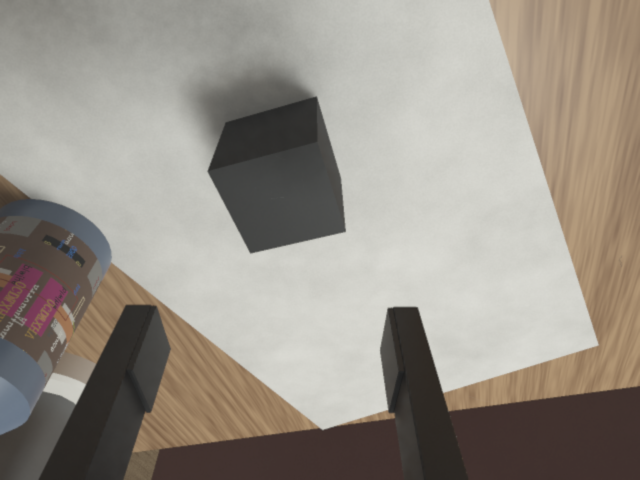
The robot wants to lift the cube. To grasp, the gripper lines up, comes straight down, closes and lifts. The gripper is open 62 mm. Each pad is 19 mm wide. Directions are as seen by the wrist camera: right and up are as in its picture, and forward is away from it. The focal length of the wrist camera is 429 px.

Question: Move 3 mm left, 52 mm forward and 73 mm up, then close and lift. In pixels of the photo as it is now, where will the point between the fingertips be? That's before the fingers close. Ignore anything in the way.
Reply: (281, 122)

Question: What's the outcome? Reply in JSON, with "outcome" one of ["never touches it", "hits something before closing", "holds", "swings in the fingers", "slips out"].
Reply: {"outcome": "slips out"}

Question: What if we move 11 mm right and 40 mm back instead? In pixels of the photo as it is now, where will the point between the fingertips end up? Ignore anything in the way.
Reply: (309, 371)

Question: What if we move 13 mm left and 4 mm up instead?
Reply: (228, 314)

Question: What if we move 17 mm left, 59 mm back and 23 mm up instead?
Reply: (117, 253)

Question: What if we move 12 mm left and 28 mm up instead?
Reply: (230, 228)

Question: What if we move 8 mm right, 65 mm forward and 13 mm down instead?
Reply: (309, 326)

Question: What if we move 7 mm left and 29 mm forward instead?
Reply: (262, 311)

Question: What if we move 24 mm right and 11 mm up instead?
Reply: (359, 288)

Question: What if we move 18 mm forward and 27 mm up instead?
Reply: (280, 234)
